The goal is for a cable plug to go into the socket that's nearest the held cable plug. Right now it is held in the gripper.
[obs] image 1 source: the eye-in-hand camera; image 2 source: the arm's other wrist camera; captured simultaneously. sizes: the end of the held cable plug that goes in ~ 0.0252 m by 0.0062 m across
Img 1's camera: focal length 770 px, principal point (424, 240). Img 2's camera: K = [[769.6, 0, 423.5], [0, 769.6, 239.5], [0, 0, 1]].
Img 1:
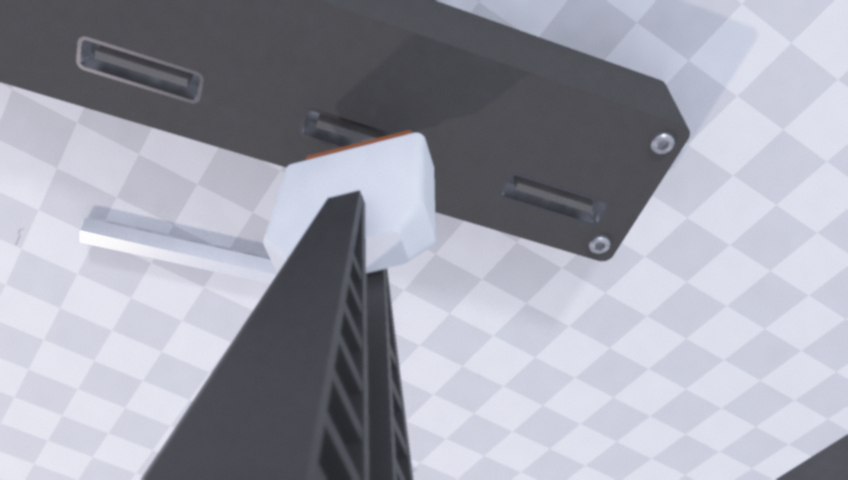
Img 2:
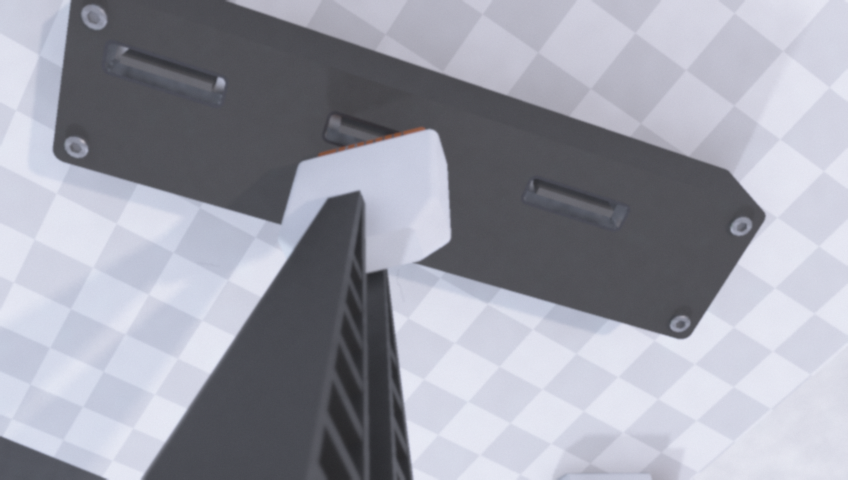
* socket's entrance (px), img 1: (358, 138)
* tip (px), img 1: (362, 154)
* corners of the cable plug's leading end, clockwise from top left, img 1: (304, 156), (411, 129), (419, 153), (314, 179)
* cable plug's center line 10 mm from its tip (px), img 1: (358, 176)
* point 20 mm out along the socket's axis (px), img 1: (350, 186)
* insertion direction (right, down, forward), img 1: [0.02, -0.61, 0.80]
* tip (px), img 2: (374, 151)
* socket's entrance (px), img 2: (381, 142)
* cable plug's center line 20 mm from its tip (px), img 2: (369, 196)
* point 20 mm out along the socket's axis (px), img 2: (378, 179)
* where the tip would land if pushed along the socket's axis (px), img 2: (375, 140)
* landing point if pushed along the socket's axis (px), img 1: (364, 140)
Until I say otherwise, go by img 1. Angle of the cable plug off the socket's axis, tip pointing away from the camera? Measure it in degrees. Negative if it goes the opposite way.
4
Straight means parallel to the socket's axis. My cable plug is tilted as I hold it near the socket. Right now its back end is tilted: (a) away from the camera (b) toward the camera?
b
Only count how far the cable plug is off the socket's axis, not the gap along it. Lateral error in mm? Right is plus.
1.4 mm
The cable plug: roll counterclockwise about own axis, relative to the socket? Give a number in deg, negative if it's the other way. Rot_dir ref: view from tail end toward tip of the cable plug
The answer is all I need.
35
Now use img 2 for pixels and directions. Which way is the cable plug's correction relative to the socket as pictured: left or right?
Right
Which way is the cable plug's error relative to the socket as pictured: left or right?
Left
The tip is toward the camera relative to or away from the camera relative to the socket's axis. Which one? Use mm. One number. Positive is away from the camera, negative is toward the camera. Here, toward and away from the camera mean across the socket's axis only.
-0.4
